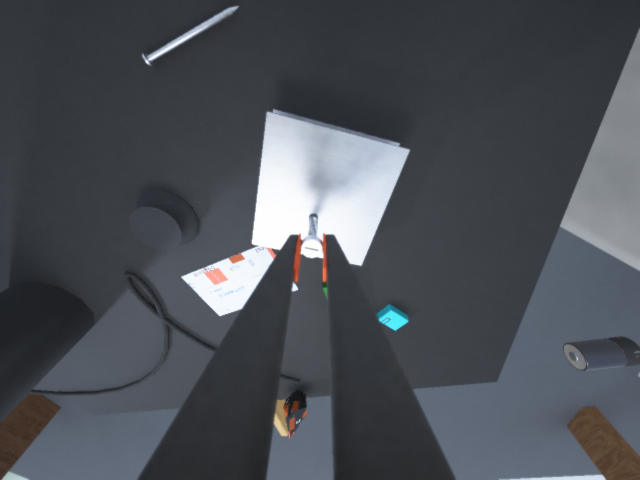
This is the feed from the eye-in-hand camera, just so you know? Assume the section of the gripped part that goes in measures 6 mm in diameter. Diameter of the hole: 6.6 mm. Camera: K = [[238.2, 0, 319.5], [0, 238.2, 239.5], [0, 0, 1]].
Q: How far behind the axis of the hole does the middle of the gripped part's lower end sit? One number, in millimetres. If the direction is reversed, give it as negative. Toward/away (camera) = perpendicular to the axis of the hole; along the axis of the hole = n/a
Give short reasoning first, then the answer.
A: Tip at (313, 221), hole at (313, 217)
Gap along the axis ≈ 4.0 mm
Pushed straight in, it lands at (313, 218)
Its miss has a component of 0.3 px away from the viewer
Scale that way ≈ 1.41 px/mm
Offset = 0.3 / 1.41 = 0.2 mm
Answer: 0.2
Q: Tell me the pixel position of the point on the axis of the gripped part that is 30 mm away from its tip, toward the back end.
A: (311, 246)
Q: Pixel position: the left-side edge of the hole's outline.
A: (308, 217)
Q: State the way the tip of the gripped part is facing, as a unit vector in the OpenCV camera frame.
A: [0.00, -0.51, 0.86]
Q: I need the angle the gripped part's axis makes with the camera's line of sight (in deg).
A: 26°
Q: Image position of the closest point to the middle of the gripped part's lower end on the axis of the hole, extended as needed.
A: (313, 220)
